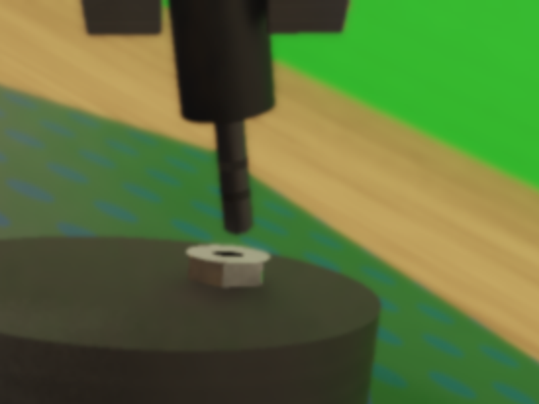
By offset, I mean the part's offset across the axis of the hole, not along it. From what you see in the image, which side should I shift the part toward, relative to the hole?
The left
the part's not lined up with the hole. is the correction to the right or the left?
to the left
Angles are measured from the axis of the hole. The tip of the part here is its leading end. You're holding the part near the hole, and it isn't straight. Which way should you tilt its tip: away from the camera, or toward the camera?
toward
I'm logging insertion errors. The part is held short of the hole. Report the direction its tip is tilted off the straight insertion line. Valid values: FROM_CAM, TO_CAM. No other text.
FROM_CAM
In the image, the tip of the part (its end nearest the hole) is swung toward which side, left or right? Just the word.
right
